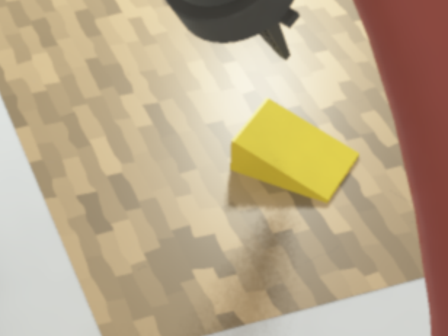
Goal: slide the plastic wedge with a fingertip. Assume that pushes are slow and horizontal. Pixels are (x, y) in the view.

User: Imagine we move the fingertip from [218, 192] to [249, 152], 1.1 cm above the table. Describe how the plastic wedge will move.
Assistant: It slides, and turns clockwise by about 10° (seen from above).
